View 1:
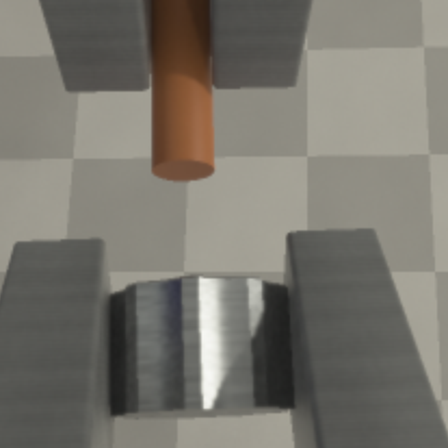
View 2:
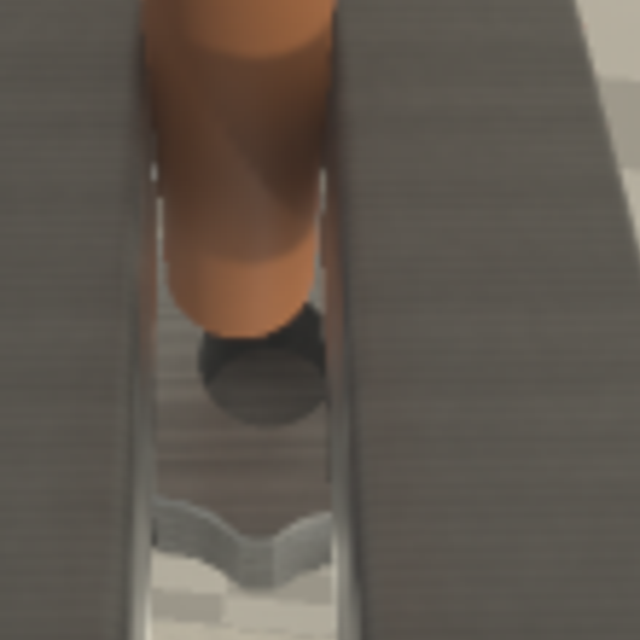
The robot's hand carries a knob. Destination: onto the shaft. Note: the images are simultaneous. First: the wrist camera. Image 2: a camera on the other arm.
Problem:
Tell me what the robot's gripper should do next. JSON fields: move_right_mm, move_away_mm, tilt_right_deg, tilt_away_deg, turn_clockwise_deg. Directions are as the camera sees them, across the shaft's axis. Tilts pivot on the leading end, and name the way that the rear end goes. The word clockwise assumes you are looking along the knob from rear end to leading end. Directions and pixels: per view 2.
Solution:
{"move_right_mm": -1.5, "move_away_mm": 0.0, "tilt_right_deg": -1, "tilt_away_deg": -2, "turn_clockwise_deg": 0}
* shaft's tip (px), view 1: (183, 171)
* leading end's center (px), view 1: (199, 292)
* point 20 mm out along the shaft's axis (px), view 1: (186, 345)
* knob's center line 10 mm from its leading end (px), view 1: (202, 384)
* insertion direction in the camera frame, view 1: [-0.03, -0.96, 0.28]
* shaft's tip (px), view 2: (239, 266)
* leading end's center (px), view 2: (268, 358)
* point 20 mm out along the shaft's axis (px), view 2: (240, 389)
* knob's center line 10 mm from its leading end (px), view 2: (269, 406)
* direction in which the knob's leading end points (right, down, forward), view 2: [0.01, -0.41, -0.91]
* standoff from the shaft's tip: 14.2 mm
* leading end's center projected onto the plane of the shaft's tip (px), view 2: (270, 267)
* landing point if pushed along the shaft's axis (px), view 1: (196, 170)
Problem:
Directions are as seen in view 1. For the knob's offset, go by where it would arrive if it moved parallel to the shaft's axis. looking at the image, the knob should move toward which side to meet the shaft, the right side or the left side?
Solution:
the left side
